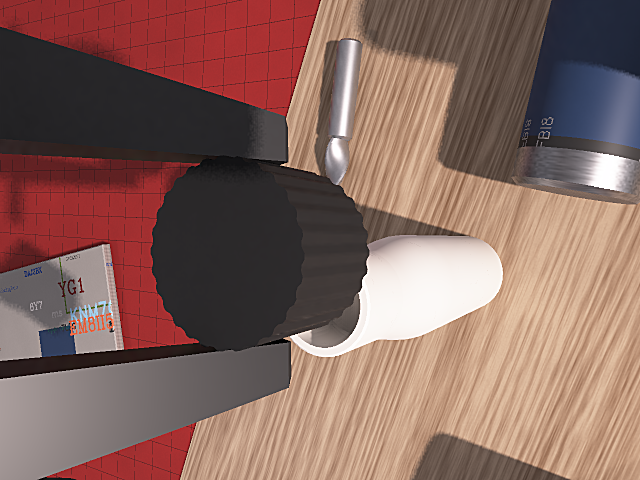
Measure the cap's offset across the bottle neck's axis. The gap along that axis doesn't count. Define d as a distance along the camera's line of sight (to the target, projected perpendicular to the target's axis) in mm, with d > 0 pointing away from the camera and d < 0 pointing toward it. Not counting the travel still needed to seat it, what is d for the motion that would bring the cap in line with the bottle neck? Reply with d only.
7.9

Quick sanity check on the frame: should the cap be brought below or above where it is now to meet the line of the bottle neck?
Below
